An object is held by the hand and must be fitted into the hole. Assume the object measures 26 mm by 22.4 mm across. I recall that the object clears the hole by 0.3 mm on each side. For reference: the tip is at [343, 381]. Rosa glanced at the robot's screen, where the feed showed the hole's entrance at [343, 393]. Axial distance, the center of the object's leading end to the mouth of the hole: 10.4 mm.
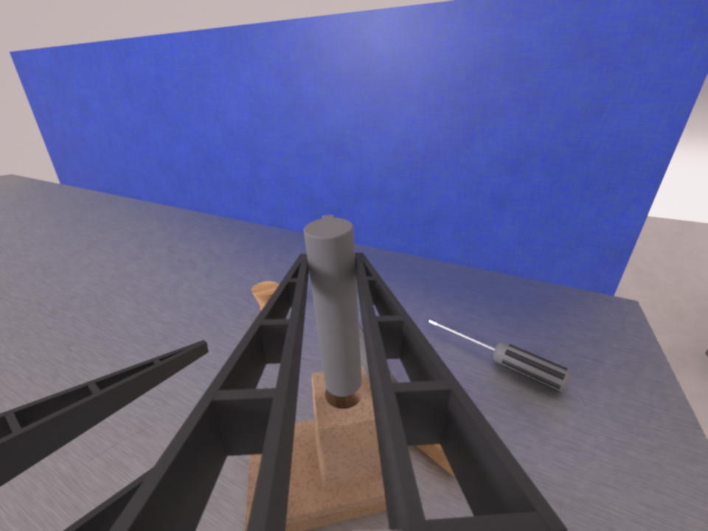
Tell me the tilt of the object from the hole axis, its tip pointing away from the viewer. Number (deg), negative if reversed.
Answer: 4
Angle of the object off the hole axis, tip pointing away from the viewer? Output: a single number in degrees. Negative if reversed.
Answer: 4
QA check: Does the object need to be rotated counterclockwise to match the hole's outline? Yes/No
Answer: Yes
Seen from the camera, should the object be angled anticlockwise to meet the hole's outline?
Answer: Yes
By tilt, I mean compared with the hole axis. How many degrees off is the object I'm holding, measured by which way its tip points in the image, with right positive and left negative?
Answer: 4°
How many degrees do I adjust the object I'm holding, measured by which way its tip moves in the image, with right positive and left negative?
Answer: -4°
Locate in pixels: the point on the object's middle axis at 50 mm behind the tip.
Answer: [337, 316]
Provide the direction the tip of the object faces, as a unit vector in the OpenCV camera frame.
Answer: [0.05, 0.86, 0.50]
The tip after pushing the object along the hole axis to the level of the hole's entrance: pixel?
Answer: [343, 393]
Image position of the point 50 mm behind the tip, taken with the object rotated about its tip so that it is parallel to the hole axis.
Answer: [342, 312]
